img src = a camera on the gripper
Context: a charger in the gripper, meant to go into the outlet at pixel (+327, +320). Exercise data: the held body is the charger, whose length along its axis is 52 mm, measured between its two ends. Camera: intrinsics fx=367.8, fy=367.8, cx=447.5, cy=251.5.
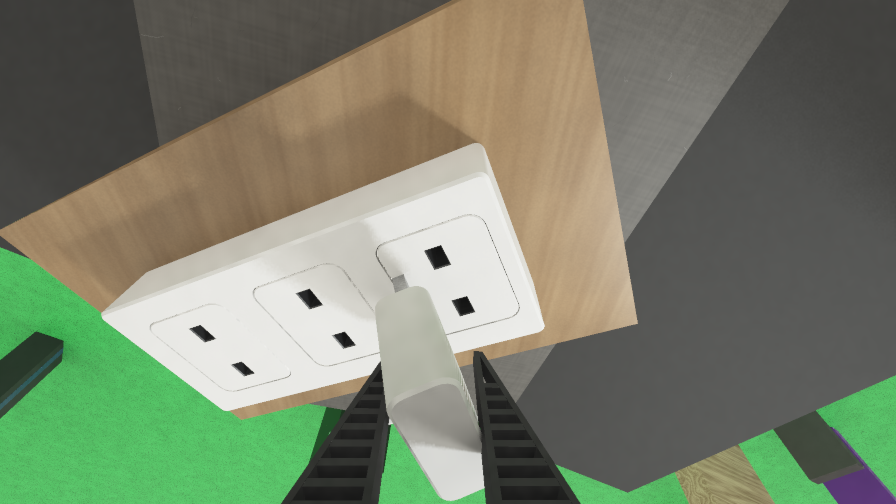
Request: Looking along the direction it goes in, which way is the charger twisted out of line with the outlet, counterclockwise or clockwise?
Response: It's twisted 7° clockwise out of line.
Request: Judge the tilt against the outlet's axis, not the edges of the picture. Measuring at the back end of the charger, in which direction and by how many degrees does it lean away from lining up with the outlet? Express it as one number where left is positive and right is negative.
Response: -13°
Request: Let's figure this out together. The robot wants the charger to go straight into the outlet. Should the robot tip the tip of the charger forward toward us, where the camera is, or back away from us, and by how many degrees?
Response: Forward toward us, 11 degrees.
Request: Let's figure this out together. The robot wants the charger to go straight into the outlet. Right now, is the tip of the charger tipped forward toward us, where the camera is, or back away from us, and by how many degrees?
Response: Back away from us, 11 degrees.
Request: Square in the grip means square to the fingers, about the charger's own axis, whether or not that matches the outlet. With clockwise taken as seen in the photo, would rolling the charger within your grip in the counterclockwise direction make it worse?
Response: Yes
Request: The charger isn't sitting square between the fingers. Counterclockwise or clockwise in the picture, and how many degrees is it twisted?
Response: Counterclockwise, 18°
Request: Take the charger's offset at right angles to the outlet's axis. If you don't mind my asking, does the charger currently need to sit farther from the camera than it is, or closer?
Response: farther
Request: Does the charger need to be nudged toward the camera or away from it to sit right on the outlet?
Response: Away from it
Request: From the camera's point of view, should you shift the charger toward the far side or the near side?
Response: The far side
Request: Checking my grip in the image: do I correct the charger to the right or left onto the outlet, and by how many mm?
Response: Left, 27 mm
